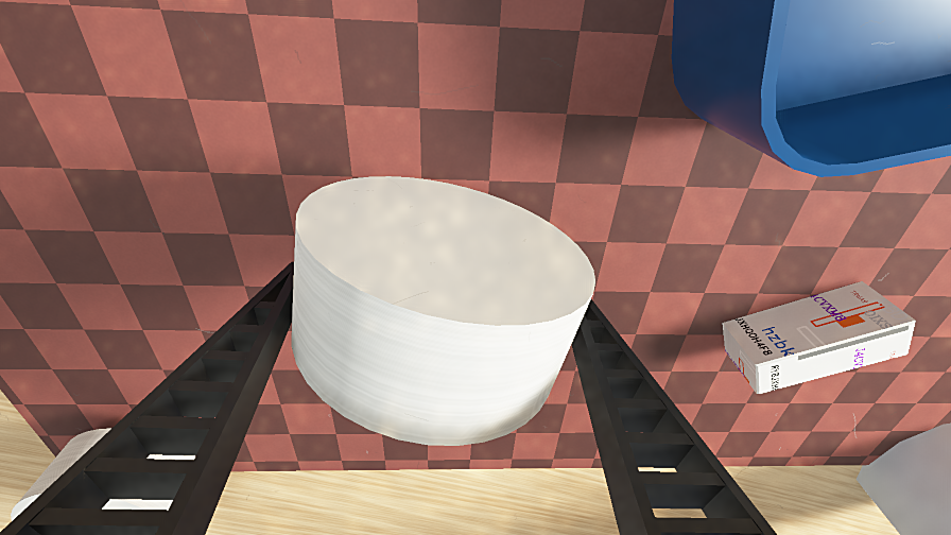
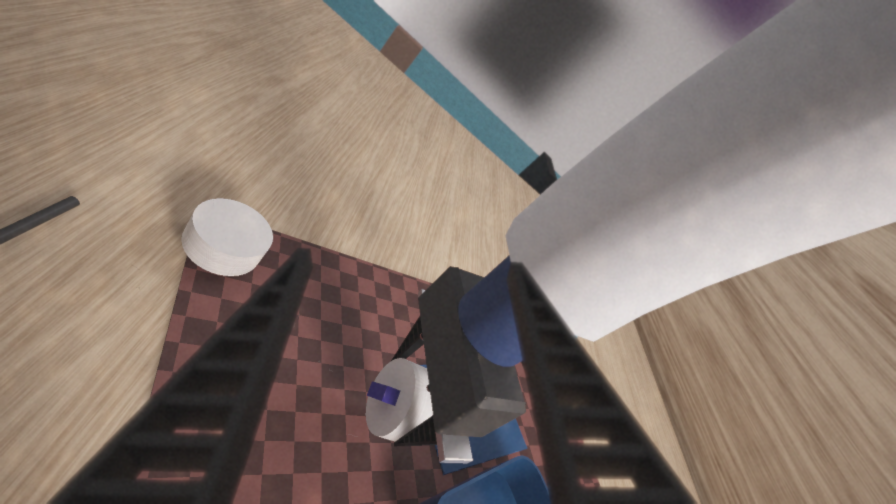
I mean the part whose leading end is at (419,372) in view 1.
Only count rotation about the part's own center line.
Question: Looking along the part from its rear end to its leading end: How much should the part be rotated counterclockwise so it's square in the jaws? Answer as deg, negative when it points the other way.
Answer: -32
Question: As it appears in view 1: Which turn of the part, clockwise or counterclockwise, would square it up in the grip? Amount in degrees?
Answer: Clockwise, 32°
